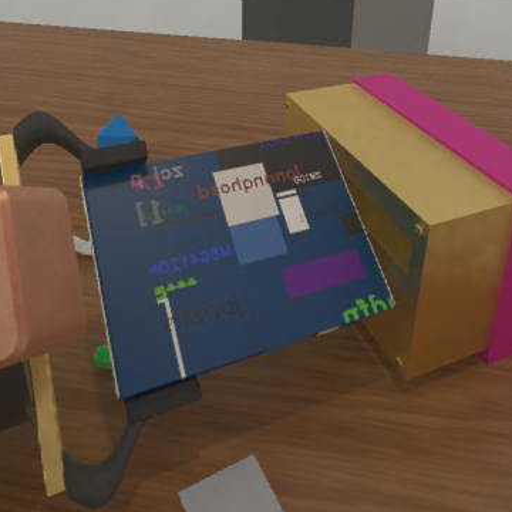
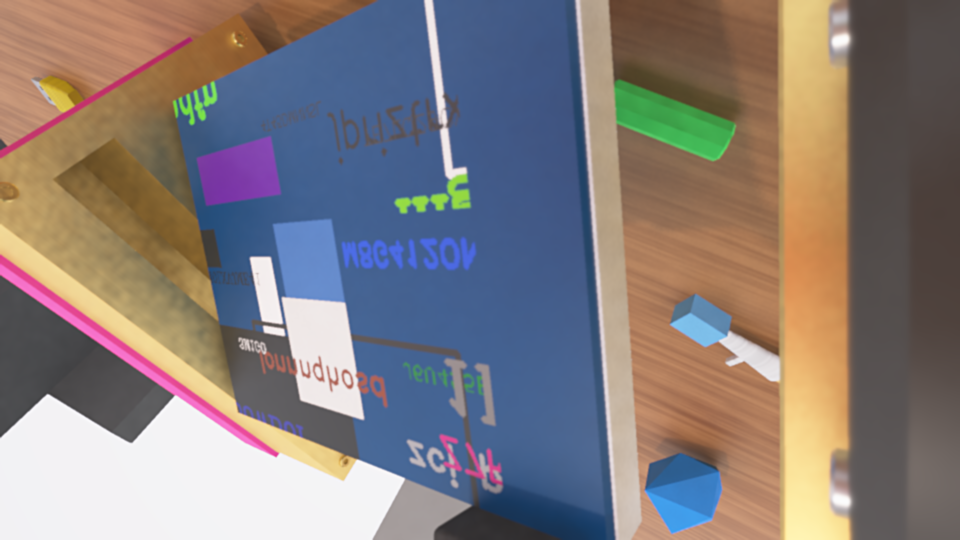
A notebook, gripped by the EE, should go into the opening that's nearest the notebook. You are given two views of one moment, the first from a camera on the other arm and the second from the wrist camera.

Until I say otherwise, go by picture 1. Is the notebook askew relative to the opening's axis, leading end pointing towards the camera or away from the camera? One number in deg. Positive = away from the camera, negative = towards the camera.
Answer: 0
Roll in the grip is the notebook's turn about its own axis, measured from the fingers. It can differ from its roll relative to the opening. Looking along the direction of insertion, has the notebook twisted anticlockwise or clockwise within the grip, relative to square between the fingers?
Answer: anticlockwise
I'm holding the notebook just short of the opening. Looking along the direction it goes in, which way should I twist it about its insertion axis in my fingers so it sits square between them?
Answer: Clockwise
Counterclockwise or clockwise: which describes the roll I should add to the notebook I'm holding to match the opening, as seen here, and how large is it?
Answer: Counterclockwise, 34°.
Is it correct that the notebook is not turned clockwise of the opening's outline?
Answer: No
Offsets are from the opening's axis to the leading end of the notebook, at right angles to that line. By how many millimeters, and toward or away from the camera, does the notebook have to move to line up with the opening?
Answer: 2 mm away from the camera.
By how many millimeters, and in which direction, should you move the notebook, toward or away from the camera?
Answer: 2 mm away from the camera
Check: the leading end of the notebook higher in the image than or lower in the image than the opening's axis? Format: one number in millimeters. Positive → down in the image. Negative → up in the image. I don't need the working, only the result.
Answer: 8
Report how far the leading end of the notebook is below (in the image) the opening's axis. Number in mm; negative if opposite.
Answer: 8
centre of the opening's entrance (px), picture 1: (352, 198)
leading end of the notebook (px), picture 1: (354, 215)
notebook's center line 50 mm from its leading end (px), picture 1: (254, 241)
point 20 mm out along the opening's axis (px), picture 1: (315, 207)
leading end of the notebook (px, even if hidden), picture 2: (225, 261)
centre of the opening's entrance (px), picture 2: (226, 288)
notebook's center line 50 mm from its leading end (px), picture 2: (330, 262)
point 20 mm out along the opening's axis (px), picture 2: (261, 291)
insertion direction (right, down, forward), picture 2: [-0.79, -0.01, 0.61]
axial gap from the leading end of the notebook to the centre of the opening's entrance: 3 mm
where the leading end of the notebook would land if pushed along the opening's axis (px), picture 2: (220, 261)
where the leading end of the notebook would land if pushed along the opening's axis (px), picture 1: (359, 214)
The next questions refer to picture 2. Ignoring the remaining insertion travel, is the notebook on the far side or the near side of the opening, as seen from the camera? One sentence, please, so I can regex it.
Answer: It is on the near side.
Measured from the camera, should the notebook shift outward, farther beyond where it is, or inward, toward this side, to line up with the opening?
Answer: Outward
